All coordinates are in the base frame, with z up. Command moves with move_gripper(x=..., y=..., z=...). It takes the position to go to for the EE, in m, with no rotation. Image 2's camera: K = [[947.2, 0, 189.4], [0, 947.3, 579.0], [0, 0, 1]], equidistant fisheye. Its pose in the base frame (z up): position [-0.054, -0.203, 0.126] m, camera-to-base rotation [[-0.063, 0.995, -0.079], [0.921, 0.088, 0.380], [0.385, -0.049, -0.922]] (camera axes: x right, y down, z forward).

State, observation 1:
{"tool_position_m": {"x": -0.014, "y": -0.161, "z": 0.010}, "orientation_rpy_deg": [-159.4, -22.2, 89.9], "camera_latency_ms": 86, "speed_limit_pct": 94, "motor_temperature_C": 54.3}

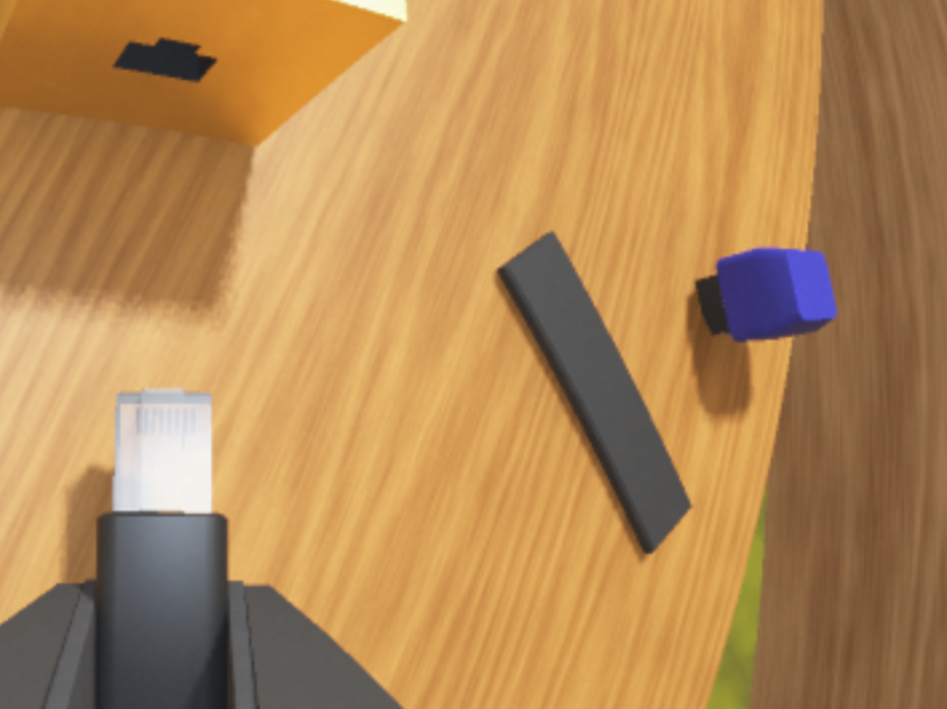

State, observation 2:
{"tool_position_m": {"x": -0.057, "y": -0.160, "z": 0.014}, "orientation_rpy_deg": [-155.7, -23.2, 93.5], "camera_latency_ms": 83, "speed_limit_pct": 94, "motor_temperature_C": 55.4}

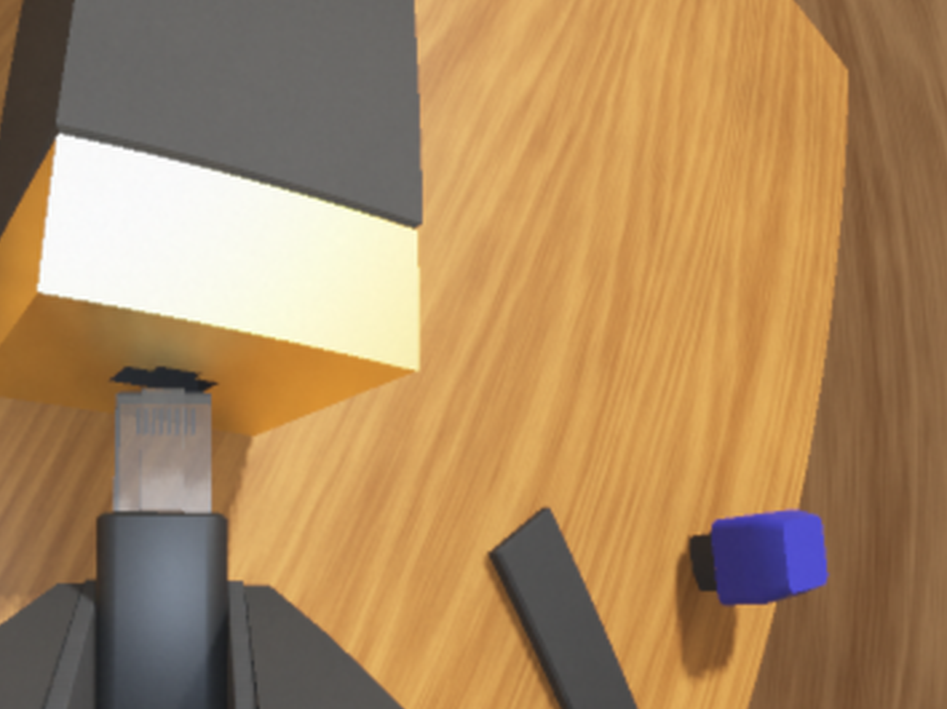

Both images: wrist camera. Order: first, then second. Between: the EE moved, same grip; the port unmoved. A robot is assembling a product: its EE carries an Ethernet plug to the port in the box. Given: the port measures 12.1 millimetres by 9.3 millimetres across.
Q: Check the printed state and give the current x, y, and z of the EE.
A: {"x": -0.057, "y": -0.160, "z": 0.014}

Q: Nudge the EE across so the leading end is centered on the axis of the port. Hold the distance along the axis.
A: move_gripper(x=-0.057, y=-0.161, z=0.015)

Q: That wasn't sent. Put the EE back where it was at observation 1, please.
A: move_gripper(x=-0.014, y=-0.161, z=0.010)

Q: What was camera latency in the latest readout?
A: 83 ms

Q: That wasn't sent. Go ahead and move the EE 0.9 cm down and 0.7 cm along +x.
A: move_gripper(x=-0.050, y=-0.160, z=0.005)
